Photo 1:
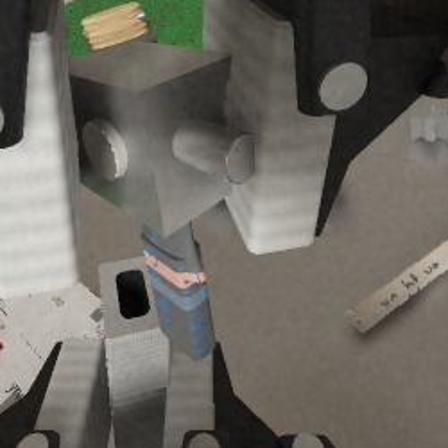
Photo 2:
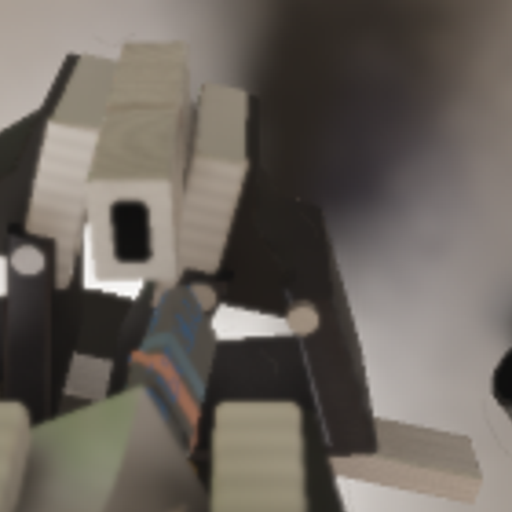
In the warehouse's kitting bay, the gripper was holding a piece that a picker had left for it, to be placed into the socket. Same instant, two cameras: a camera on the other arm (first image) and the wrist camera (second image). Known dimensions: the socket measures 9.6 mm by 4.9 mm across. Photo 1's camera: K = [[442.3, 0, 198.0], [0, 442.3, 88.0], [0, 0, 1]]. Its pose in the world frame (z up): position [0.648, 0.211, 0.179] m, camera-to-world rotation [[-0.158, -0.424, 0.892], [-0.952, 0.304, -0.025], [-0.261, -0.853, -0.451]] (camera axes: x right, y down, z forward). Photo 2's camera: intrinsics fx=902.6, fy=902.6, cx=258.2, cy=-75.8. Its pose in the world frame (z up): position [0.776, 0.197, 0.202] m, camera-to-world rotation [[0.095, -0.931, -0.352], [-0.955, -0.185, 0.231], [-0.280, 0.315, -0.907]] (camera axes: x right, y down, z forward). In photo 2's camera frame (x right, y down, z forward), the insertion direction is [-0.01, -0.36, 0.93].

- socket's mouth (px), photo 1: (132, 292)
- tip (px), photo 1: (188, 337)
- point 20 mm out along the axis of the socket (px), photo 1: (127, 197)
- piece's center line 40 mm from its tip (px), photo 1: (138, 83)
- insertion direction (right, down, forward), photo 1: [-0.03, 0.90, 0.42]
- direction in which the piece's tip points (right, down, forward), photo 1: [0.14, 0.94, 0.32]
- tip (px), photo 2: (189, 316)
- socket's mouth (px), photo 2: (131, 232)
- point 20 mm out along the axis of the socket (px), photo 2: (107, 365)
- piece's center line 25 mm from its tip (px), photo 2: (138, 478)
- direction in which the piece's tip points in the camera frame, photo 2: [0.12, -0.21, 0.97]
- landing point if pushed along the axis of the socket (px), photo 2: (190, 304)
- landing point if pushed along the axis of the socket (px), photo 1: (187, 346)
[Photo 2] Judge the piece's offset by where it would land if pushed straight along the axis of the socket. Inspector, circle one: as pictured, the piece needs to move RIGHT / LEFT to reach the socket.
Left
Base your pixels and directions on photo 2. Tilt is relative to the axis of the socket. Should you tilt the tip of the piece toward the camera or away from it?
toward
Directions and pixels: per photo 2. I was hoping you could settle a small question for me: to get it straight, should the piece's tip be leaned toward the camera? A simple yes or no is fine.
Yes
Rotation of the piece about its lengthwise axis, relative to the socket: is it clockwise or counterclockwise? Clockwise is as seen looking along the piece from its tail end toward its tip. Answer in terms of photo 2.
counterclockwise
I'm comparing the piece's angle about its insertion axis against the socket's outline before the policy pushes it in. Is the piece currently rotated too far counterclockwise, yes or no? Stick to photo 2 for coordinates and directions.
Yes.
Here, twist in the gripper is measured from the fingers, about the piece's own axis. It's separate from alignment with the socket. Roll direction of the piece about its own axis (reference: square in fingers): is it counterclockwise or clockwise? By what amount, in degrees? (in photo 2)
counterclockwise, 28.4°
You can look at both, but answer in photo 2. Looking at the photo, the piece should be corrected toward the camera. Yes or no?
Yes
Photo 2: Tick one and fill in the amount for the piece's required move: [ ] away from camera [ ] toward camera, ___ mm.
Toward camera, 10 mm
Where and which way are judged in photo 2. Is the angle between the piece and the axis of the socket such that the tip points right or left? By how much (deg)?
right, 8.9°
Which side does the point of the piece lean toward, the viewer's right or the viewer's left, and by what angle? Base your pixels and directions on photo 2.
The viewer's right, 8.9°
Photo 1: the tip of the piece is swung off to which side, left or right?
right
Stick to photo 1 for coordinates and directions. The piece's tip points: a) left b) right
b
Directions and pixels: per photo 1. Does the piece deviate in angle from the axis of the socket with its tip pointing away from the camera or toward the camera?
toward
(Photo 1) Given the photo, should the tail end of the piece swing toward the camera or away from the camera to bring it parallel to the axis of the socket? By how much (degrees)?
toward, 7.1°
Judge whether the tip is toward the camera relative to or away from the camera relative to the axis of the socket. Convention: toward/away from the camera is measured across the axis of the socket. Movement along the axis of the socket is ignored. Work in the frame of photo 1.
toward
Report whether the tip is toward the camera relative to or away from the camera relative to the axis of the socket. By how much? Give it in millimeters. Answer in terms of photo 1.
toward, 10 mm
